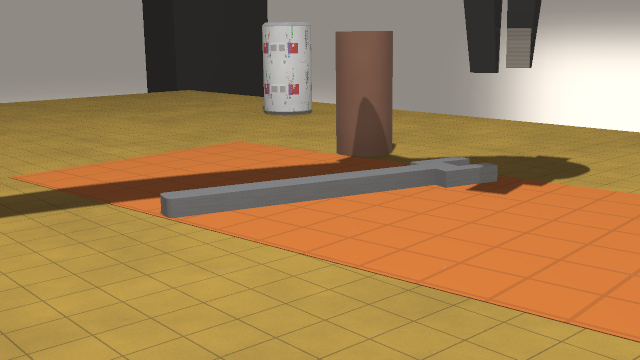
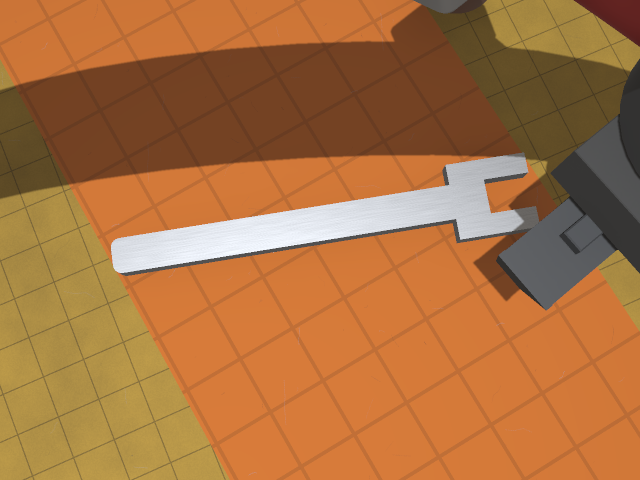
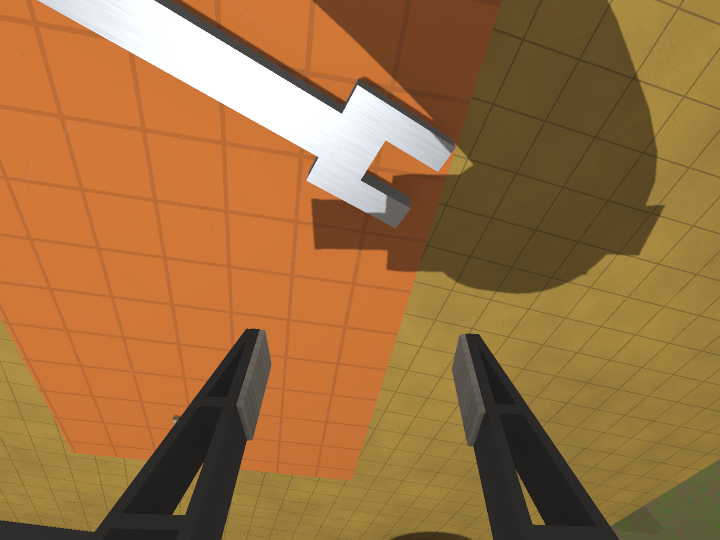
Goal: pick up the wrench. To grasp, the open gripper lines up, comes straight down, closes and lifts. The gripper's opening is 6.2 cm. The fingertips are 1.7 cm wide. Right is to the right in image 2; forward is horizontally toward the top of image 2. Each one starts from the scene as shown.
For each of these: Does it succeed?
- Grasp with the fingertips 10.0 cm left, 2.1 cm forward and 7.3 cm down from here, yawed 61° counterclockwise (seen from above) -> Yes
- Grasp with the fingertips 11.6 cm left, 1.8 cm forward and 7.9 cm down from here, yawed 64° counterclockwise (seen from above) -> Yes
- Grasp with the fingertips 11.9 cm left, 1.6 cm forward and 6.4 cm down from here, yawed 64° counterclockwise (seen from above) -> No
